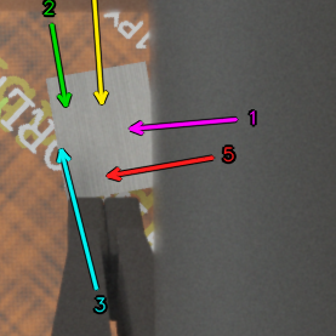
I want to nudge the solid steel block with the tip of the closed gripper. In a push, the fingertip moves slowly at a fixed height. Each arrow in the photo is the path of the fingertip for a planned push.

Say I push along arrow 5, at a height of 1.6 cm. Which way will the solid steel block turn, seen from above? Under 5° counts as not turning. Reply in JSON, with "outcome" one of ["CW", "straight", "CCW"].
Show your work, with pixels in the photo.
The push goes from (212, 157) to (109, 175).
In the photo, it goes mostly left.
The center of mass is at (104, 130).
The push's line passes below the center of mass.
Pushing left, below the center of mass, turns it clockwise.
Answer: {"outcome": "CW"}
